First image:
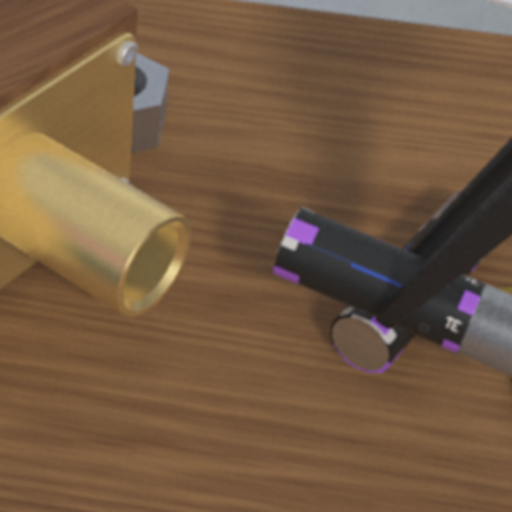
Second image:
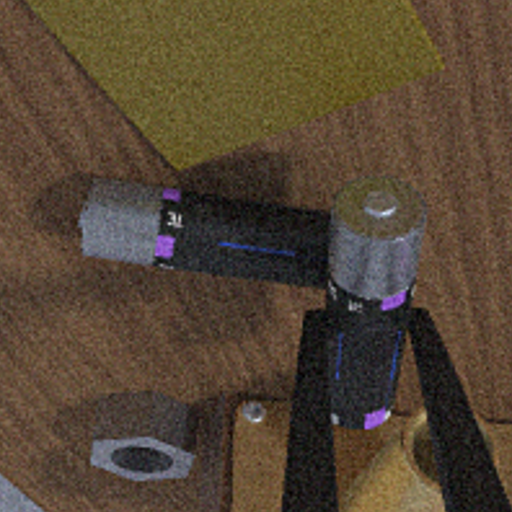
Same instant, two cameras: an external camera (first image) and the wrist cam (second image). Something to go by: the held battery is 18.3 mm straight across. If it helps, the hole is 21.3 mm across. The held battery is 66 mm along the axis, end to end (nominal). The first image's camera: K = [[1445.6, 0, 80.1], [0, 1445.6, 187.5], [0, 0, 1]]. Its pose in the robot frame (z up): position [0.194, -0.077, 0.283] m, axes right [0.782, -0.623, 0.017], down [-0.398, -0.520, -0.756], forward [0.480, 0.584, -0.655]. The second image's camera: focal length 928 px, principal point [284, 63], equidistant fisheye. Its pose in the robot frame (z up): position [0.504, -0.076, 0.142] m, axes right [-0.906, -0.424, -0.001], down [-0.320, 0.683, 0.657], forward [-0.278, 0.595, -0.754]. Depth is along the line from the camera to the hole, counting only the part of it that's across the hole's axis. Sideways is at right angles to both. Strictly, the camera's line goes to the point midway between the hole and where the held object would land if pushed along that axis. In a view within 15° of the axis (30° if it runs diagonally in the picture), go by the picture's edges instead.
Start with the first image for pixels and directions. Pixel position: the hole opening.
[156, 266]
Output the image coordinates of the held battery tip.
[287, 240]
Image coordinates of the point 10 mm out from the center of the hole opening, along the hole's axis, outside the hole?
[188, 286]
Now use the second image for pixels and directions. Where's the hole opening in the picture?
[451, 447]
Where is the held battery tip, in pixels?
[356, 399]
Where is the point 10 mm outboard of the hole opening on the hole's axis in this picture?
[467, 430]
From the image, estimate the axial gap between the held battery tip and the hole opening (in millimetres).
17 mm
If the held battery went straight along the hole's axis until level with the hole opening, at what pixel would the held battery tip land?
[335, 428]
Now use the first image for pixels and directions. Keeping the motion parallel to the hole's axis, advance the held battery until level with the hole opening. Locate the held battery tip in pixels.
[234, 210]
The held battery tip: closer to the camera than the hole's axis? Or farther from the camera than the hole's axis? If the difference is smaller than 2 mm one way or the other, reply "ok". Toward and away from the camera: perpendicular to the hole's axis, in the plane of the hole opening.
Farther
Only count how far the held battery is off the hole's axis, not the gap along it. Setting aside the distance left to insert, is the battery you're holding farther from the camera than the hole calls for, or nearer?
Farther
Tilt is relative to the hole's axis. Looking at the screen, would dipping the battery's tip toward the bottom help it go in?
No
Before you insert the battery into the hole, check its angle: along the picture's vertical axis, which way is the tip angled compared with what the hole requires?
Down
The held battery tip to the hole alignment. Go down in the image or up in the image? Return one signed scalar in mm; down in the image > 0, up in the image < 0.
+22
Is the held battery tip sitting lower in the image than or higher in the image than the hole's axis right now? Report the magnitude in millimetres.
Higher, 22 mm
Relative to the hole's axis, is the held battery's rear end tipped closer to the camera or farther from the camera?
Farther
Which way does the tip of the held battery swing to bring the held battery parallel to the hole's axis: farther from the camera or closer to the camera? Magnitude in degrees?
Farther, 14 degrees
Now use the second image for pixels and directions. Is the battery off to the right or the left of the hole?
It's off to the left.
